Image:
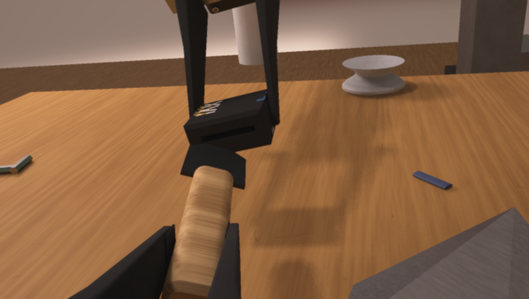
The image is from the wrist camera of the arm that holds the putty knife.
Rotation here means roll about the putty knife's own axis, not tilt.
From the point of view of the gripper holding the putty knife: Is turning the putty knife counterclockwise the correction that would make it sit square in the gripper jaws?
Yes
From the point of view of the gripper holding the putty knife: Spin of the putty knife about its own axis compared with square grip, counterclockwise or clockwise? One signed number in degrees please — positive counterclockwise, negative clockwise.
-18
